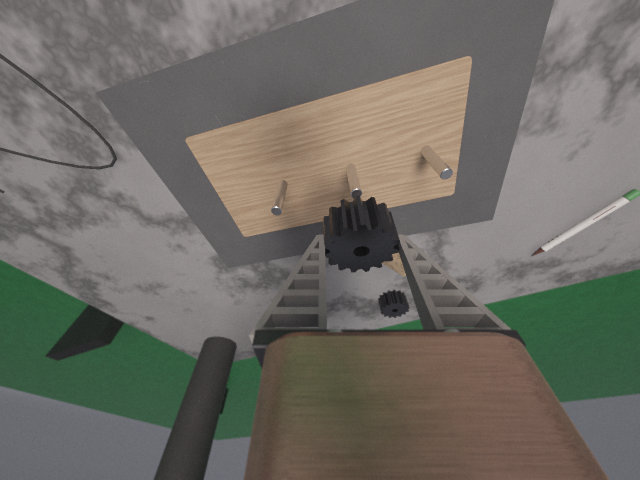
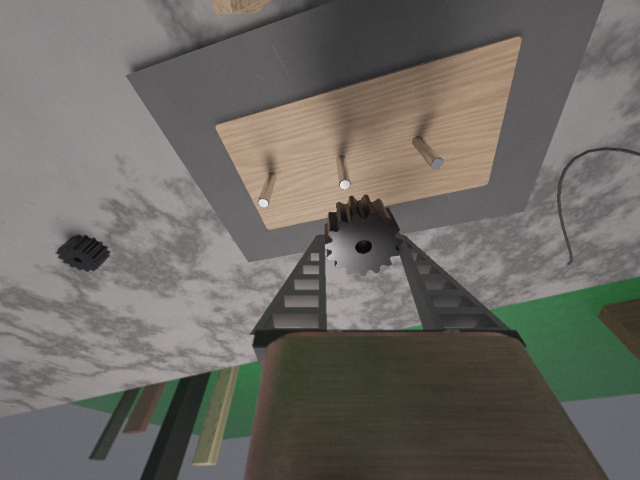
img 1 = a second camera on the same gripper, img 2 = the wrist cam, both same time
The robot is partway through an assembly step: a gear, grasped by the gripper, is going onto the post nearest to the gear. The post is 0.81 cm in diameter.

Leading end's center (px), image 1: [356, 222]
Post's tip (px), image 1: [356, 194]
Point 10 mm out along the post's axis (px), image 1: [358, 201]
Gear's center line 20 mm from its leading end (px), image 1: [361, 250]
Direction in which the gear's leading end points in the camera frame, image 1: [-0.01, -0.75, 0.66]
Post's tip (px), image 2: [345, 184]
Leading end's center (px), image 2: [358, 225]
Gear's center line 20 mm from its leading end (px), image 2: [363, 246]
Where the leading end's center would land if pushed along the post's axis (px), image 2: [351, 191]
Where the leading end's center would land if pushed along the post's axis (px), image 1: [350, 188]
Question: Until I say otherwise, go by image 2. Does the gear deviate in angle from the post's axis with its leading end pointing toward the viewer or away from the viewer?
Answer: Away
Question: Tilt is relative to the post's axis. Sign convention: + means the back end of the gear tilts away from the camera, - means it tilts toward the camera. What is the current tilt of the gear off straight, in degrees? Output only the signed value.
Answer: -7
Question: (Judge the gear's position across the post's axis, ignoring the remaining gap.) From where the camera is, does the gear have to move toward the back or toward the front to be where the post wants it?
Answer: front
